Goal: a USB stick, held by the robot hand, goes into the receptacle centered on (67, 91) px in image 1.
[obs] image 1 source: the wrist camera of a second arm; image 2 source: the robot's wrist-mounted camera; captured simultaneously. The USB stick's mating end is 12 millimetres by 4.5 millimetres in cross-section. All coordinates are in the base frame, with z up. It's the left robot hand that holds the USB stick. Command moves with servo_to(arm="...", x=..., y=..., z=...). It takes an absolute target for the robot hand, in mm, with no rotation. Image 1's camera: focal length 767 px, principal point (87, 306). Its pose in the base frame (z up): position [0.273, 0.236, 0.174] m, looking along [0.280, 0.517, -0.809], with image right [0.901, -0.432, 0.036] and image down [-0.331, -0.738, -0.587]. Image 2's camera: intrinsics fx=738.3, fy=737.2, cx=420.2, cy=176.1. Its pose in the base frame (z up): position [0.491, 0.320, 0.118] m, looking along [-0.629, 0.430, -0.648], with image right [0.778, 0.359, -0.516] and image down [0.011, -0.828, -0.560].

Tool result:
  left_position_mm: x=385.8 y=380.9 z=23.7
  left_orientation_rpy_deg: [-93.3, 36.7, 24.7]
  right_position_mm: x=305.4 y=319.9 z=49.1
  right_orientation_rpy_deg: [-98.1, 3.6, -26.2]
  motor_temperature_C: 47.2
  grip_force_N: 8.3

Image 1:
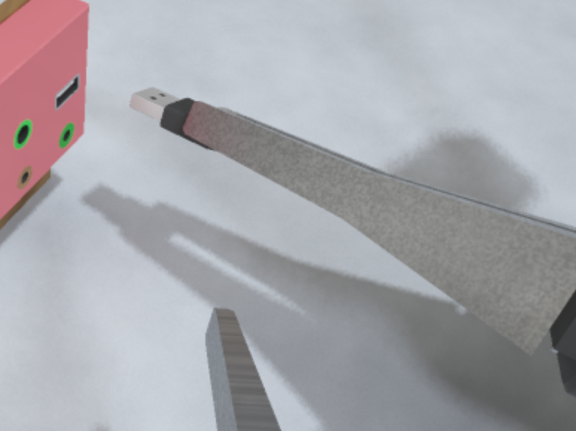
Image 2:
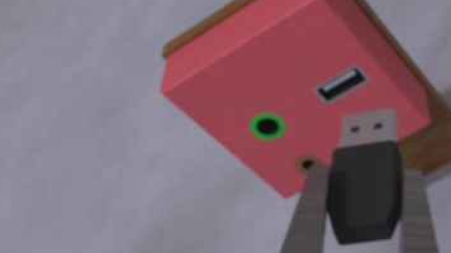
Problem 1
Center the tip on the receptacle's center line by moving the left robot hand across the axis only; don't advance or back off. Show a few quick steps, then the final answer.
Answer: Now at x=385.8 y=380.9 z=23.7
Move by x=-7.6 y=-4.7 z=-2.2
x: 385.8 - 7.6 = 378.2
y: 380.9 - 4.7 = 376.2
z: 23.7 - 2.2 = 21.5
=> servo_to(arm="left", x=378.2, y=376.2, z=21.5)
